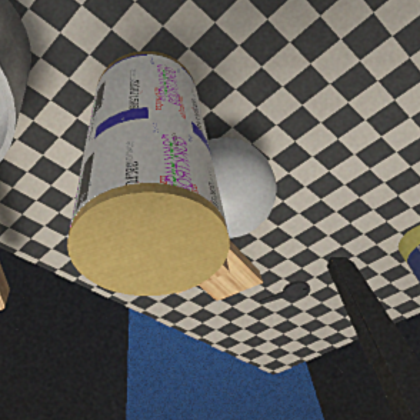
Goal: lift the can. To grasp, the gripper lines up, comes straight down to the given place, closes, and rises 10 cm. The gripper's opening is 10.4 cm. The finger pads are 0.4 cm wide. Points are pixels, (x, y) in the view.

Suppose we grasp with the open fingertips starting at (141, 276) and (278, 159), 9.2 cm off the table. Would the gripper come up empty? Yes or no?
Yes
